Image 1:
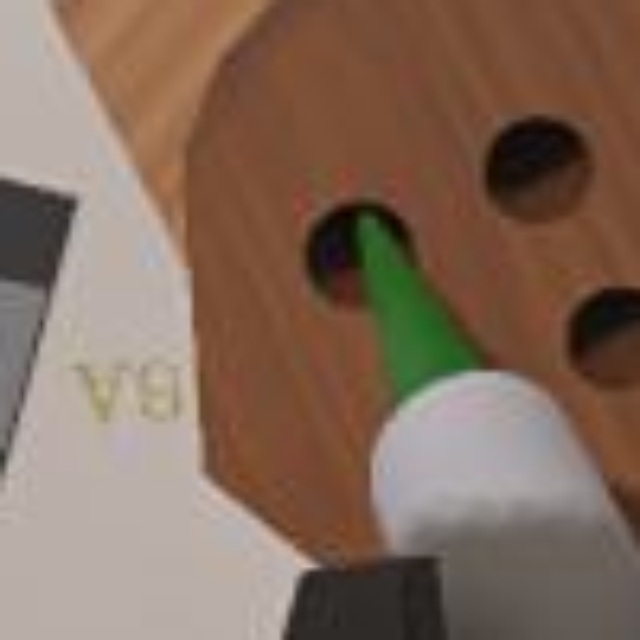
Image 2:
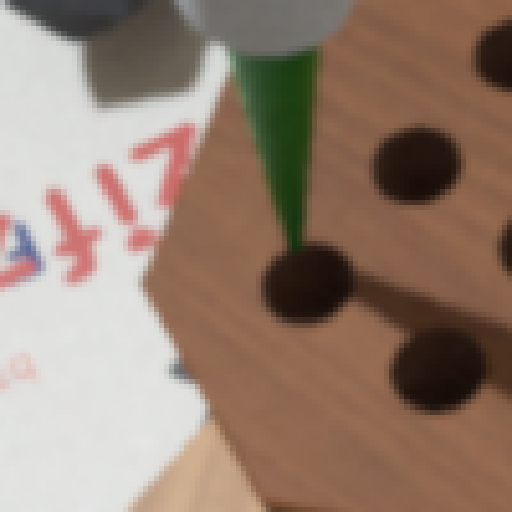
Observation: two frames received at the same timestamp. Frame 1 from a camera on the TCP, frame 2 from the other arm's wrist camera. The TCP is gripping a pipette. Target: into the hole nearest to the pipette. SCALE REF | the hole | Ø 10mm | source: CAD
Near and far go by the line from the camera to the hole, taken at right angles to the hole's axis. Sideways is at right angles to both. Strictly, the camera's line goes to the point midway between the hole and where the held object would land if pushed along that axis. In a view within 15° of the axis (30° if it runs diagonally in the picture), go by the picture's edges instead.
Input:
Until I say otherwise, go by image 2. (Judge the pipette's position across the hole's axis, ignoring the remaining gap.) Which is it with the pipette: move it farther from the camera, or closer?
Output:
Move it closer to the camera, 3.5 mm.
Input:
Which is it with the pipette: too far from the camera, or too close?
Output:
Too far from the camera, 3.5 mm.
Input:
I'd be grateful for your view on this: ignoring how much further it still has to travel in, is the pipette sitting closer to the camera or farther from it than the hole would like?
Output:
farther
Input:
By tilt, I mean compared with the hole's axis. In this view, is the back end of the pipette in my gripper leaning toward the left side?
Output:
No
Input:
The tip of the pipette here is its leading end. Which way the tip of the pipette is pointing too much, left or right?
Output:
It points too much to the left.
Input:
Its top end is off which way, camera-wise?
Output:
Toward the camera.
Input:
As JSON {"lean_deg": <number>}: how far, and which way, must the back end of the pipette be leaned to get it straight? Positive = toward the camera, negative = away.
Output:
{"lean_deg": -8}
